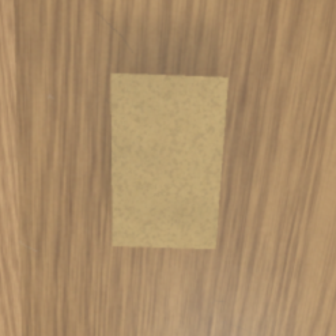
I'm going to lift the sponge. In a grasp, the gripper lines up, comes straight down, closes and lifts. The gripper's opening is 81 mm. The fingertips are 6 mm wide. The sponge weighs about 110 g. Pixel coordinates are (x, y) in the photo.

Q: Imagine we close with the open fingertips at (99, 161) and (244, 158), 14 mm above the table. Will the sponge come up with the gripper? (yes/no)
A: yes
